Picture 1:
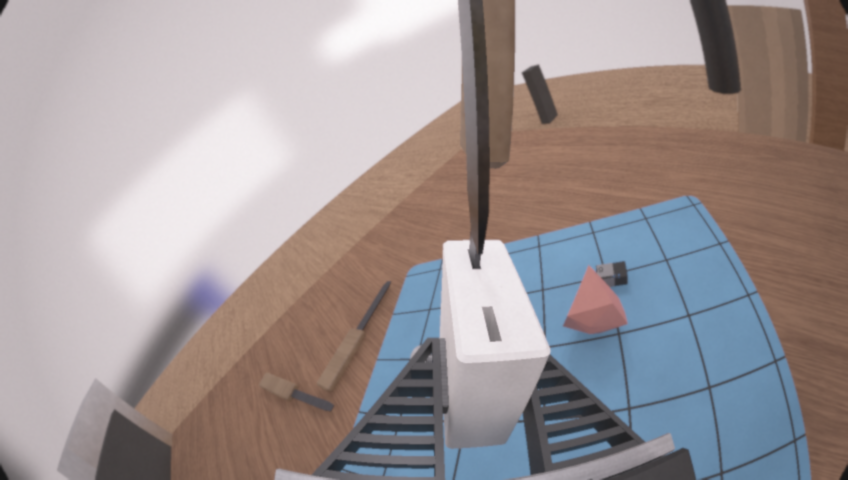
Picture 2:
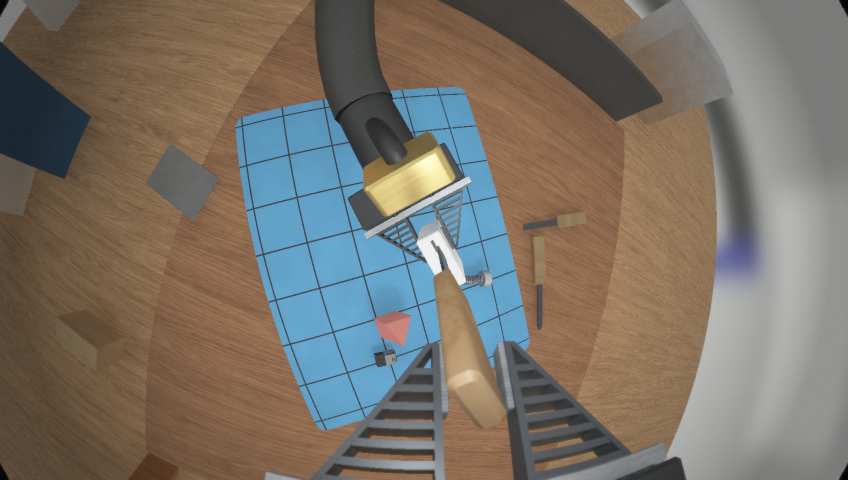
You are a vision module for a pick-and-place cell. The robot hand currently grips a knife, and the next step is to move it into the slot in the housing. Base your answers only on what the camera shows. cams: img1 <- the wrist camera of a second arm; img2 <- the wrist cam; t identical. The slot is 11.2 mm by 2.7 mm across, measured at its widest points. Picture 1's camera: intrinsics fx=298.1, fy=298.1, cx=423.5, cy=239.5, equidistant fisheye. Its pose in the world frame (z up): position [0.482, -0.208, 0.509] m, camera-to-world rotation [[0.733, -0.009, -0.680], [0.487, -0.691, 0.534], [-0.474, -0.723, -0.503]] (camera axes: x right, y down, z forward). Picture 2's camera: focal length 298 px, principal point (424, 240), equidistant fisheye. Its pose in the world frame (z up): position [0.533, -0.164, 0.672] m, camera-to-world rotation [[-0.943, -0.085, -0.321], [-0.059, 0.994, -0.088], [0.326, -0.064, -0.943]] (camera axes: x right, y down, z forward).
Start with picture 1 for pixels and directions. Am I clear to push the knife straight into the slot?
No. Tilt the knife's rear end 4° to the right, pivoting on its tip. Move the knife 4.9 mm to the right and 2.9 mm away from the viewer. Then push it straight in.
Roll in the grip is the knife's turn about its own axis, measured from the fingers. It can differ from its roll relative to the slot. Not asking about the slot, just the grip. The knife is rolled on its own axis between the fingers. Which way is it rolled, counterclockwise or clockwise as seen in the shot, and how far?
Counterclockwise, 31°
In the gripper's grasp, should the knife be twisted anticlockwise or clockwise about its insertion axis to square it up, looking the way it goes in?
Clockwise
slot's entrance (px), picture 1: (491, 322)
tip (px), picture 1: (476, 244)
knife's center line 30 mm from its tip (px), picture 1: (473, 60)
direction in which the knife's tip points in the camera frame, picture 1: [0.07, 0.88, 0.48]
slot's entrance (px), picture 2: (435, 246)
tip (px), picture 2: (440, 249)
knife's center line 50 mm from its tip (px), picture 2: (446, 273)
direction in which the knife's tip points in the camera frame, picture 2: [-0.01, -0.23, 0.97]
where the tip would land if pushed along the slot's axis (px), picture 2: (440, 241)
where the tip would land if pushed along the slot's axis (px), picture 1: (467, 329)
